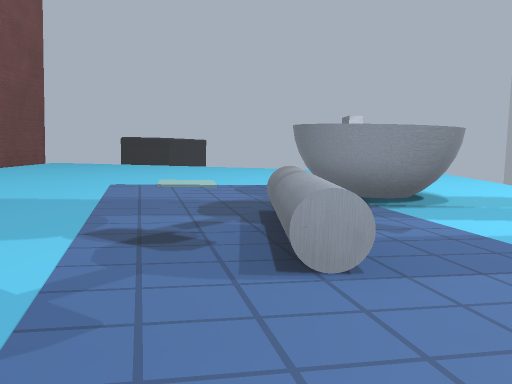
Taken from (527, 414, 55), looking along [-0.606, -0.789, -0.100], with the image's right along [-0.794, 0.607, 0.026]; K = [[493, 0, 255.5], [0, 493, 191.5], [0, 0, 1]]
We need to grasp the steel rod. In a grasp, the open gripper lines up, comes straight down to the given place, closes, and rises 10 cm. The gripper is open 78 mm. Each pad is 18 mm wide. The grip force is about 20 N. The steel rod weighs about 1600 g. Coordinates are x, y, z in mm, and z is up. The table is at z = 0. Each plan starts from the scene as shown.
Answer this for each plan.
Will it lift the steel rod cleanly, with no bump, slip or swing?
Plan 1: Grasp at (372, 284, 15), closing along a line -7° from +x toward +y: No
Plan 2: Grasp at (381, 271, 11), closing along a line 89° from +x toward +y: No
